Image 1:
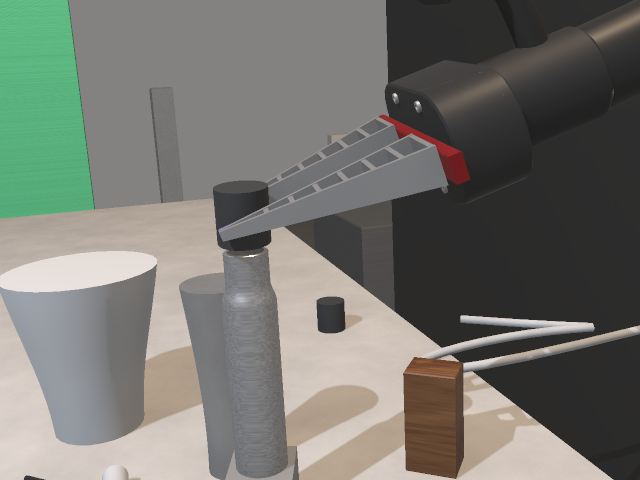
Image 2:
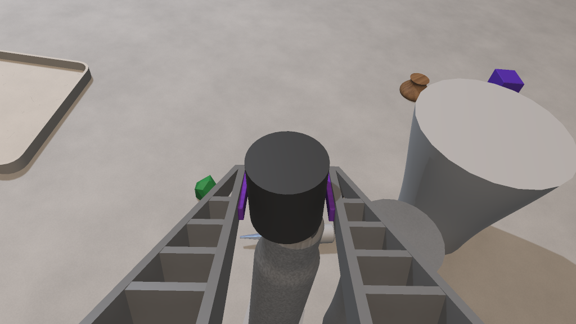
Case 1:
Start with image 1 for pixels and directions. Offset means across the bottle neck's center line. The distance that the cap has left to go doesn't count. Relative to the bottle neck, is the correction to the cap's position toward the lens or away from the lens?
Away from the lens

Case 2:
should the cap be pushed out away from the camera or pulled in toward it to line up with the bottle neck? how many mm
pushed out away from the camera, 3.4 mm

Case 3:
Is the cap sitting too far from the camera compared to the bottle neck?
No

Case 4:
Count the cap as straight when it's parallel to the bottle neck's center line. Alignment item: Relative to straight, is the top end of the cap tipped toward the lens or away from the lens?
The top end is tipped 5° toward the lens.
